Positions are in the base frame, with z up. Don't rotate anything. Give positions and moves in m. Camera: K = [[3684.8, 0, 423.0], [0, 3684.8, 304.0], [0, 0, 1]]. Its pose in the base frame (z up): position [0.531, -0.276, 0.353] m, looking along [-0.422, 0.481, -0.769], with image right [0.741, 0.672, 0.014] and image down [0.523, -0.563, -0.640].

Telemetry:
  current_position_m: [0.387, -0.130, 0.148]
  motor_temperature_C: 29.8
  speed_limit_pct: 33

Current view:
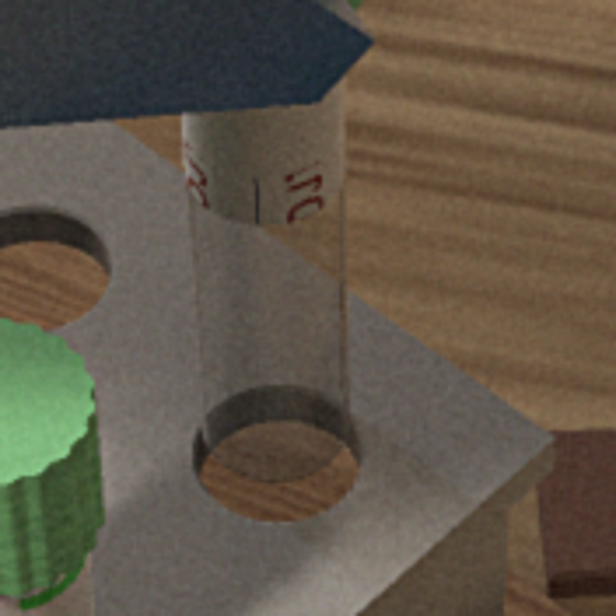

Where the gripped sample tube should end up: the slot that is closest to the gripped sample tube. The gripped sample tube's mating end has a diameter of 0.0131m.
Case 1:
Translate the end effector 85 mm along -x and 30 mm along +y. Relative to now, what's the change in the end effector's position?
[-0.085, 0.030, 0.000]
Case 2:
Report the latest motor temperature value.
29.8 C
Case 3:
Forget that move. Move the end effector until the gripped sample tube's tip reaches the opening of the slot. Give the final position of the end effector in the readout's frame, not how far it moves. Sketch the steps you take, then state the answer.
Now at [0.387, -0.130, 0.148]
Move by [0.001, -0.001, -0.001]
x: 0.387 + 0.001 = 0.388
y: -0.130 - 0.001 = -0.131
z: 0.148 - 0.001 = 0.147
So: [0.388, -0.131, 0.147]
